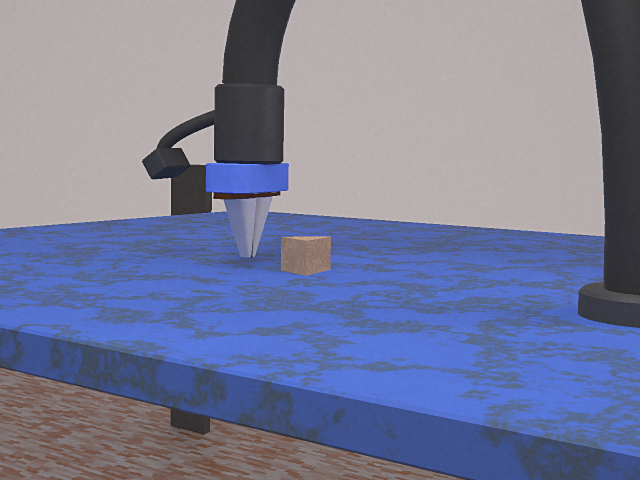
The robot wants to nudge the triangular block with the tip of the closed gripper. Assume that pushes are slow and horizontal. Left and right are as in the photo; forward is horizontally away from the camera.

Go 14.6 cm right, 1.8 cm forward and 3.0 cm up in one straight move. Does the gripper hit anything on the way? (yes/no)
no
